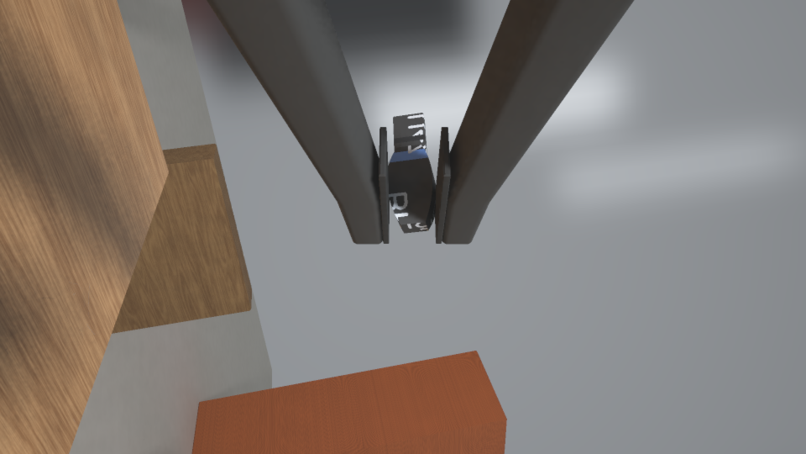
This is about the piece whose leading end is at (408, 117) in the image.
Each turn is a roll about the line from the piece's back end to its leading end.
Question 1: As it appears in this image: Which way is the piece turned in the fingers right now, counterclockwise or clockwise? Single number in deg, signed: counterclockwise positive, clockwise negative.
10.3
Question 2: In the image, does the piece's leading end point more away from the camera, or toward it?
away
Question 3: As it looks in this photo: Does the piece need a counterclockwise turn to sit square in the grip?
no
